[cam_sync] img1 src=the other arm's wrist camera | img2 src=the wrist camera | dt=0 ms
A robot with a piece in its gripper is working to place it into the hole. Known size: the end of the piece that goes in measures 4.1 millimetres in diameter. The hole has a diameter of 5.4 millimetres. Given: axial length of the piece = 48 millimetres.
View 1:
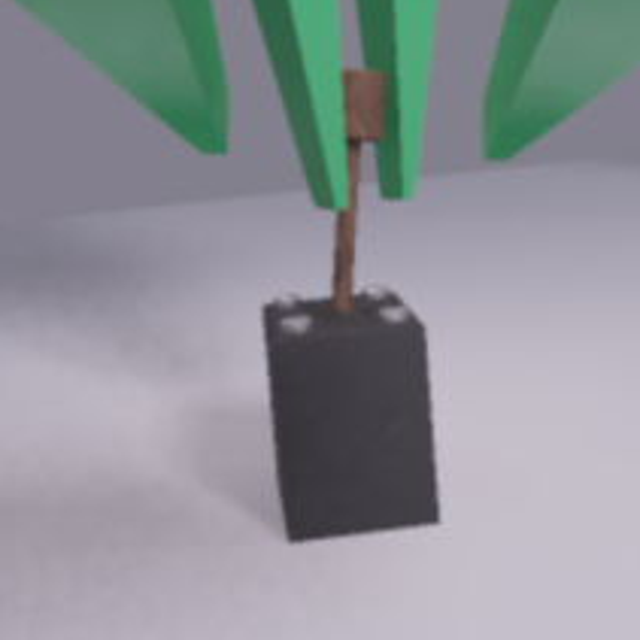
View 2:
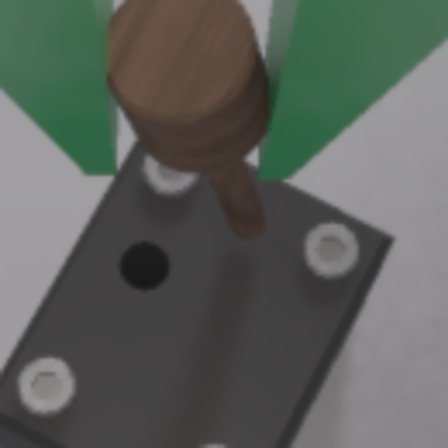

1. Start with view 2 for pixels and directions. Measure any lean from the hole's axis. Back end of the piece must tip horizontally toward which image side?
Right

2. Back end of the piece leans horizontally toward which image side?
Left

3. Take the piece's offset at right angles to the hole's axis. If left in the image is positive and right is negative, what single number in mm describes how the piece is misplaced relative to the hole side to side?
-10.8 mm

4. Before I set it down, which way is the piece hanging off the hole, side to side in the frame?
Right

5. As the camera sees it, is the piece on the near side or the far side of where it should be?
the far side
